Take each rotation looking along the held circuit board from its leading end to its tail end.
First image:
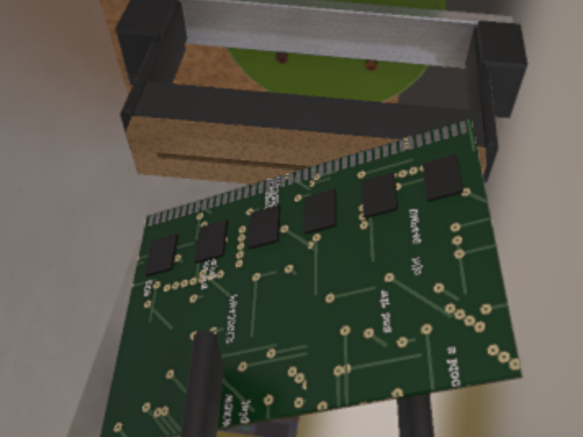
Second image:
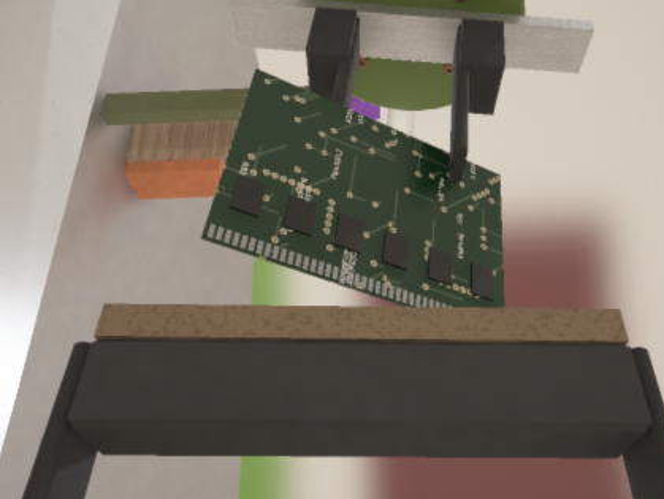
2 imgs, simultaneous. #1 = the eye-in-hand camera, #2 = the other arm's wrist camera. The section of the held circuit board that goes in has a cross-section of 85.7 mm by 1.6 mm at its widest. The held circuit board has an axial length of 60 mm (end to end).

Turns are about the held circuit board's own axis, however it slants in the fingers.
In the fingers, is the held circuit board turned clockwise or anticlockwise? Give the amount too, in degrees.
26° clockwise

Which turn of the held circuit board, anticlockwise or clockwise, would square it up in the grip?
anticlockwise
